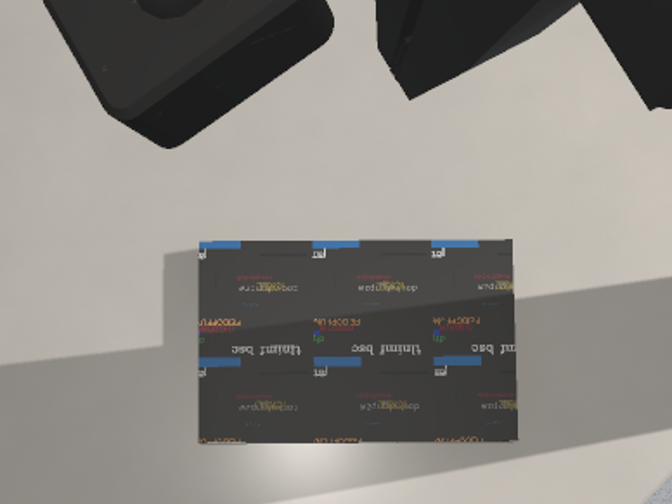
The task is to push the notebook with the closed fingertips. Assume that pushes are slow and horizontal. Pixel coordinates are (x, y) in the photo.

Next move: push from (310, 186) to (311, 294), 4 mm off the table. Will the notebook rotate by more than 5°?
Yes.
